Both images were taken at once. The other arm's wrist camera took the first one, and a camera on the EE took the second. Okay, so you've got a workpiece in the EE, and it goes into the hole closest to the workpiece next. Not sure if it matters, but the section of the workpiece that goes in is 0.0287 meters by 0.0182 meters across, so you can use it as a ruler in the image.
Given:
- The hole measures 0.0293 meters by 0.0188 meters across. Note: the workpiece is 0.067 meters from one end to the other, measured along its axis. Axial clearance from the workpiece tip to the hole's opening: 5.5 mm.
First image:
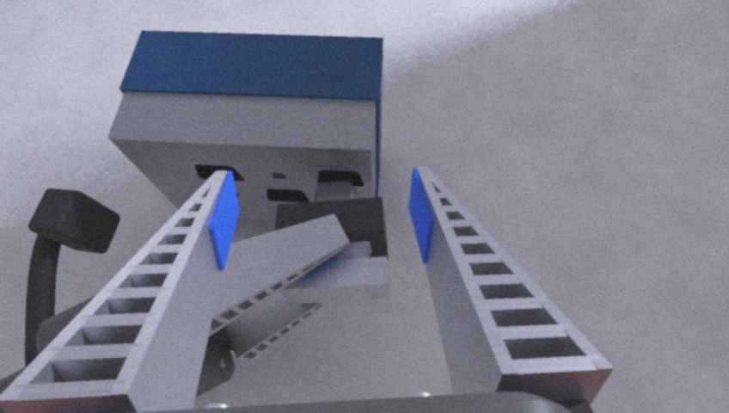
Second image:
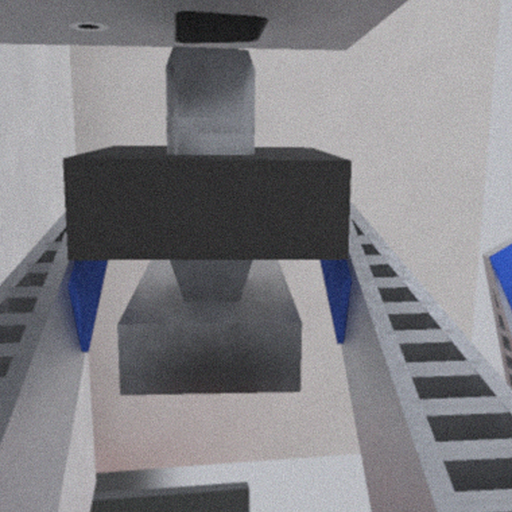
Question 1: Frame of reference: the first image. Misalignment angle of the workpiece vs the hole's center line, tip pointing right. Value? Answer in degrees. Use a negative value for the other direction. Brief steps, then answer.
Tip at (335, 187)
50 mm back along its center line: (336, 265)
If it were straight, that would be at (327, 265)
The difference has a component of 8.9 px right
At about 1.75 px/mm, that's 8.9 / 1.75 = 5.1 mm
Its back end leans asin(5.1 / 50) = 6° that way, so its tip points left
Answer: -6

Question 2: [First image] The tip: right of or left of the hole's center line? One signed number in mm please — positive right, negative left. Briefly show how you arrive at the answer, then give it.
Tip at (335, 187), hole at (339, 178)
Gap along the axis ≈ 5.5 mm
Pushed straight in, it lands at (336, 179)
Its miss has a component of 3.1 px left
Scale that way ≈ 1.61 px/mm
Offset = 3.1 / 1.61 = 1.9 mm
Answer: -1.9

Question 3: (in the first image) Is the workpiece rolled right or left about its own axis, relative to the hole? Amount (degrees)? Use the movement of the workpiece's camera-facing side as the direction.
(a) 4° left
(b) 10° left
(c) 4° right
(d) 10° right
a

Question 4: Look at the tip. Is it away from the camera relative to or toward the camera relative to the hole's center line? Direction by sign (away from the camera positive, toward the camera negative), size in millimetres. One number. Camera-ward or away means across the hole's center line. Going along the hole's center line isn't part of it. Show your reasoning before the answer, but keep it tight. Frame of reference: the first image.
The first image: tip at (335, 187), hole at (339, 178)
The second image: tip at (211, 53), hole at (219, 29)
Let g be the gap along the axis, d the offset away from the first image's camera, and s the offset to the right in the first image
s ≈ -1.9 mm
In the first image it looks 5.8 mm out along the axis: 0.88 g + 0.48 d = 5.8
In the second image it looks -1.7 mm across the axis (right is positive): -0.98 d - 0.19 s = -1.7
Solving: g = 5.4 mm, d = 2.1 mm
Answer: 2.1
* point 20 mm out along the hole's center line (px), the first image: (337, 207)
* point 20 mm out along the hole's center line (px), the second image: (221, 121)
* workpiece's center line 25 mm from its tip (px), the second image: (212, 168)
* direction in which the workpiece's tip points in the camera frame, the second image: [0.01, -0.98, -0.20]
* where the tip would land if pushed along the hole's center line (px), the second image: (211, 27)
